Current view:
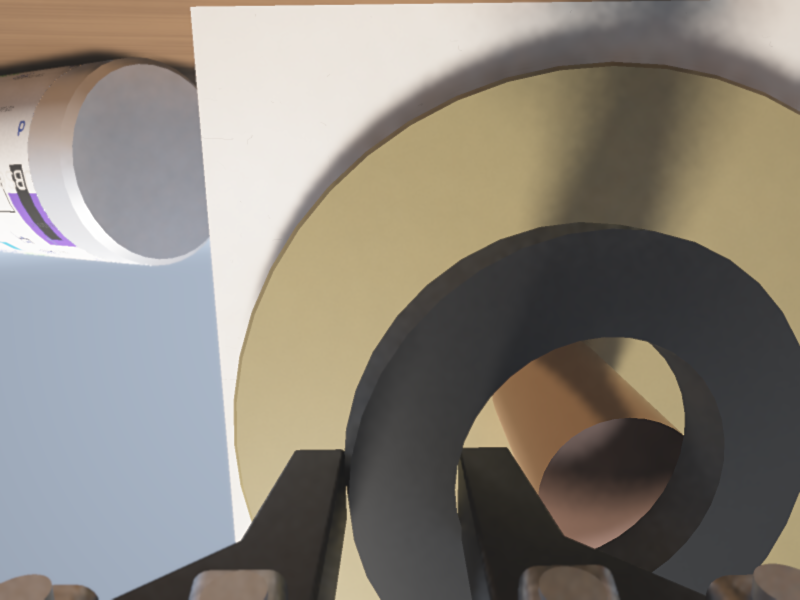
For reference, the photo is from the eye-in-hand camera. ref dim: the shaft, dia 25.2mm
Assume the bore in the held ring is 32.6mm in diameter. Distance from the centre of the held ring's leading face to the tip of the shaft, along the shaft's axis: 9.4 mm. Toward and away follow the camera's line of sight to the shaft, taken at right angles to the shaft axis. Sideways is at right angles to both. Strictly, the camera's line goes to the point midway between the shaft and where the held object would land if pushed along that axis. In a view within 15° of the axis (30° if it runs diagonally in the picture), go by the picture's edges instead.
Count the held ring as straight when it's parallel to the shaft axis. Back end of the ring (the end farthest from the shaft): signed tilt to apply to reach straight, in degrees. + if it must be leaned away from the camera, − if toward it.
-5°
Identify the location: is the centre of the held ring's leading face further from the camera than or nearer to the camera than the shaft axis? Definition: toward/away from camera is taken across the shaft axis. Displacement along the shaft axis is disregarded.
Nearer
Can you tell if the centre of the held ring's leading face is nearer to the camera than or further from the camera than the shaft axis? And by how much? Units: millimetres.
17.6 mm nearer
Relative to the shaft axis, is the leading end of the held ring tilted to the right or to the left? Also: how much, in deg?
8° left
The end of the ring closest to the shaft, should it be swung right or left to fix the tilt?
It should be swung right.
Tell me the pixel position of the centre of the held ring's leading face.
(566, 444)
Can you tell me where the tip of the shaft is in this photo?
(623, 497)
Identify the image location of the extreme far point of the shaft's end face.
(663, 560)
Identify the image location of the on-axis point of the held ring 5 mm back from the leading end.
(584, 464)
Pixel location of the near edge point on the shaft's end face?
(580, 431)
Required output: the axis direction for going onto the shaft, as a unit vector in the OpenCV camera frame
[0.00, -0.22, 0.98]
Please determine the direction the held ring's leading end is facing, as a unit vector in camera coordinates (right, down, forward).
[-0.17, -0.22, 0.96]
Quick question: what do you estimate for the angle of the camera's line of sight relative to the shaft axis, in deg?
37
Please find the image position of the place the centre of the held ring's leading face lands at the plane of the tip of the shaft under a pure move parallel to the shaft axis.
(547, 413)
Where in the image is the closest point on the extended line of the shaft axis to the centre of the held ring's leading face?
(650, 537)
